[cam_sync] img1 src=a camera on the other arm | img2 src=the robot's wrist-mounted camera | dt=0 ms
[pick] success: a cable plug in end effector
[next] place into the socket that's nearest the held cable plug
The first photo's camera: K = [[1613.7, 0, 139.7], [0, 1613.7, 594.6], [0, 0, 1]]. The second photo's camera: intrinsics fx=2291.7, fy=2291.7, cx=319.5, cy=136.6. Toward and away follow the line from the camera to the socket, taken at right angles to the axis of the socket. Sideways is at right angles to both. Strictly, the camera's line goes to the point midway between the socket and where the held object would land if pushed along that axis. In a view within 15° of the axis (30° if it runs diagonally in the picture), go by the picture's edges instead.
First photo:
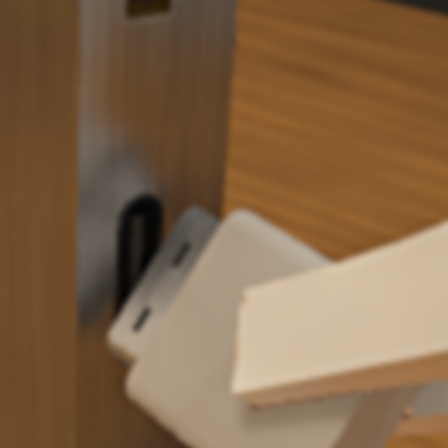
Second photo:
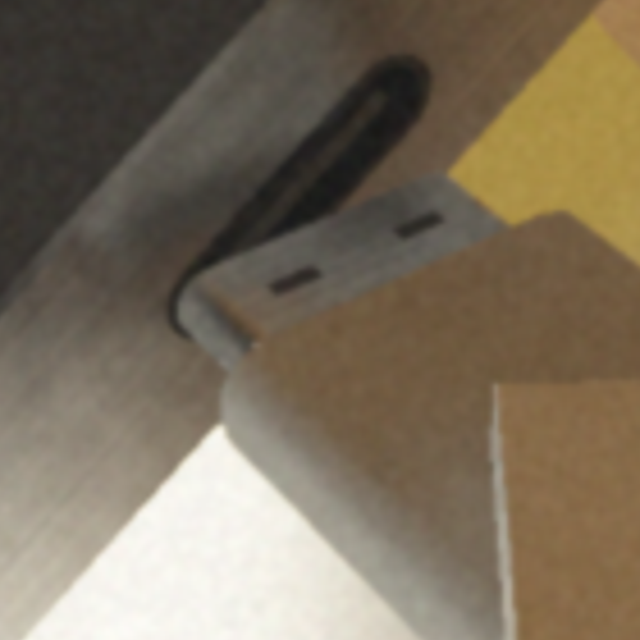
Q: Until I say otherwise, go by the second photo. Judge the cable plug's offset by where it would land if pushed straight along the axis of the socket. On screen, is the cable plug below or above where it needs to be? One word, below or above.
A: below
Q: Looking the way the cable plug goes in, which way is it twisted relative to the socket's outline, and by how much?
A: Clockwise, 36°
